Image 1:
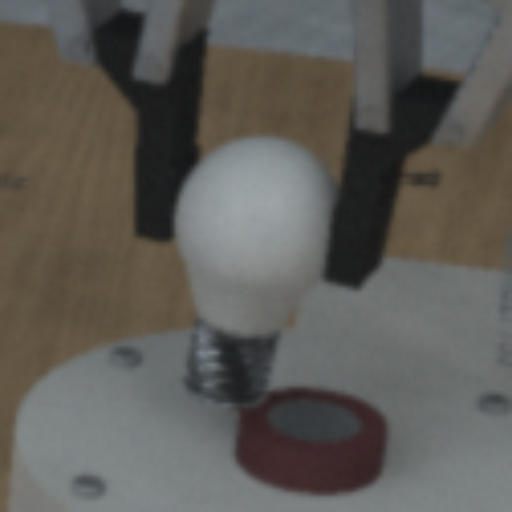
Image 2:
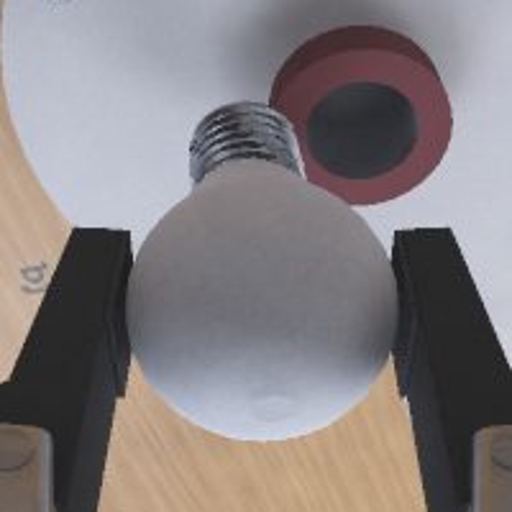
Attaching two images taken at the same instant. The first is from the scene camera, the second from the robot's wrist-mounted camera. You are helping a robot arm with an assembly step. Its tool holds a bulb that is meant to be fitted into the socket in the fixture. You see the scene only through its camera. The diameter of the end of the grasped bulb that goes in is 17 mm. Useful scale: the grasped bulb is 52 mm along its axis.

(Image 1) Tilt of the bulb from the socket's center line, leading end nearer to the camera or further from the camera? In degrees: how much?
further, 1°
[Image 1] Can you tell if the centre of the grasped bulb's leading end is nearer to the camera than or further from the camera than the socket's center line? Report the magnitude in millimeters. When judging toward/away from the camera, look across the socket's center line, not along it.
further, 4.5 mm
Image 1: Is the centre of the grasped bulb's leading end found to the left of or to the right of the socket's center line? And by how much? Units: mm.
left, 18.1 mm
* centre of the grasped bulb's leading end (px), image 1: x=223, y=391
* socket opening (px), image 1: x=314, y=420
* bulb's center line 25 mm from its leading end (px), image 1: x=248, y=276
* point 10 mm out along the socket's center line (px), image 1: x=320, y=374
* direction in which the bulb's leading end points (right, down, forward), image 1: [-0.12, 0.80, 0.59]
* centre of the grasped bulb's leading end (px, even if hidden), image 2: x=243, y=145
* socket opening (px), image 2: x=362, y=132
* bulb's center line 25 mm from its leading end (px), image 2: x=254, y=247
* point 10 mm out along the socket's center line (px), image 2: x=369, y=167
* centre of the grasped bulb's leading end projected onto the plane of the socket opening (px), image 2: x=243, y=139
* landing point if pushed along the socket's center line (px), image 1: x=222, y=400
